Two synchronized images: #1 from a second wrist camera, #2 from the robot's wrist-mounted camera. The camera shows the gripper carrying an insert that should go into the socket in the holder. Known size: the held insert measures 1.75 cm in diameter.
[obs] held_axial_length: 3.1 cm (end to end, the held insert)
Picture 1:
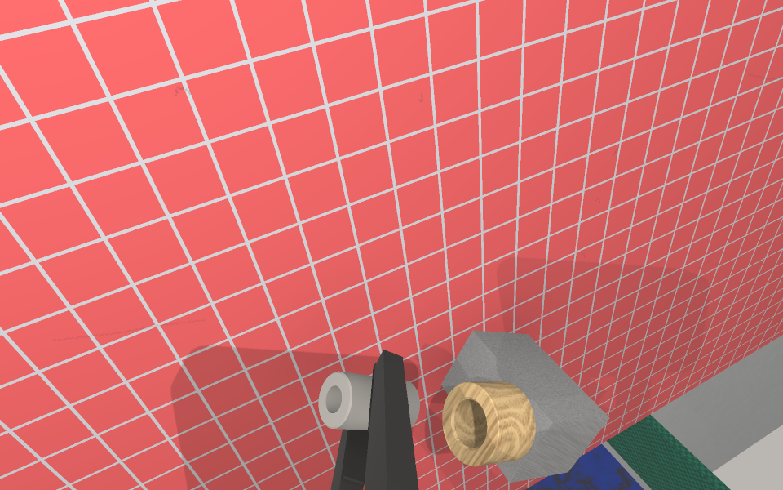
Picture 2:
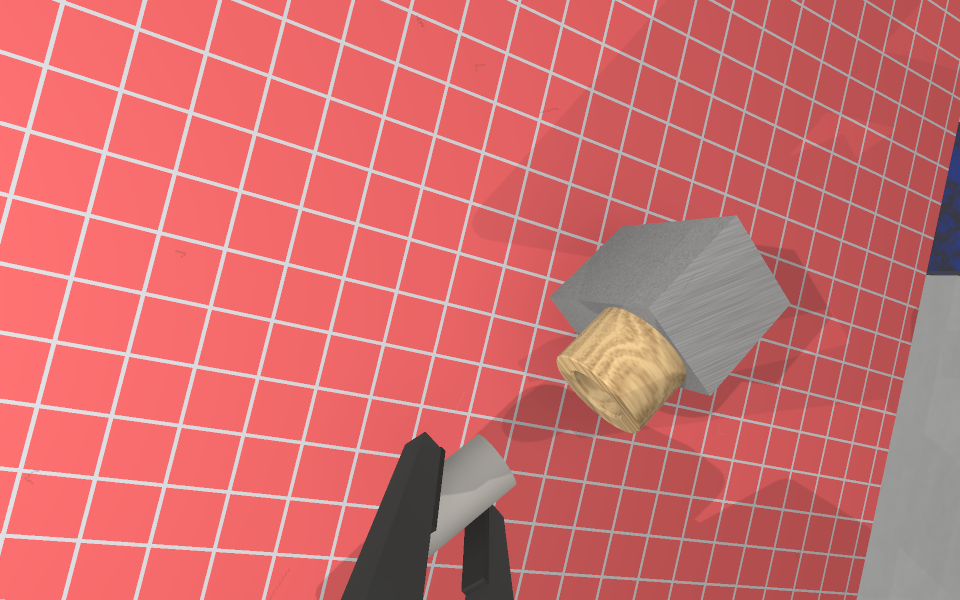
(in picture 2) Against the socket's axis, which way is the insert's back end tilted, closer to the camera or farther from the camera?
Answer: Closer
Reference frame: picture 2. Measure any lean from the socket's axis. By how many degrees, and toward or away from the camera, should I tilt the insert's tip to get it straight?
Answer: 5 degrees, toward the camera.
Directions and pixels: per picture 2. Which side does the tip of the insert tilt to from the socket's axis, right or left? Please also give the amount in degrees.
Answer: 7° right
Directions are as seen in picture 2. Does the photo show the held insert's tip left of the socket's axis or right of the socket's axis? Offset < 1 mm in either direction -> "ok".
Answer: Left
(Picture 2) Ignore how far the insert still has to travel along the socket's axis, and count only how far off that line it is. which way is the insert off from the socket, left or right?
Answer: left
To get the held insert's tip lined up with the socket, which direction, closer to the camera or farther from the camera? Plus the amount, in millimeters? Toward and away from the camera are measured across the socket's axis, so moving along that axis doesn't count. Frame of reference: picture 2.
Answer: 1 mm closer
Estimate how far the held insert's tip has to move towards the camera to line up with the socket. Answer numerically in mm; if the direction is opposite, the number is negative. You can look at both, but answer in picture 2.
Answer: 1
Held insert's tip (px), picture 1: (402, 405)
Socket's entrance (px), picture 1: (468, 423)
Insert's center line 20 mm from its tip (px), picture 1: (359, 401)
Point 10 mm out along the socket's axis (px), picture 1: (449, 424)
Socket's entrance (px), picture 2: (595, 395)
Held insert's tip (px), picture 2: (496, 459)
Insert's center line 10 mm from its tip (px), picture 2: (468, 482)
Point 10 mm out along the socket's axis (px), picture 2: (572, 419)
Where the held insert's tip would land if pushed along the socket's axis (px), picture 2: (575, 377)
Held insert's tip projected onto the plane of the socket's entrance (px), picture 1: (469, 402)
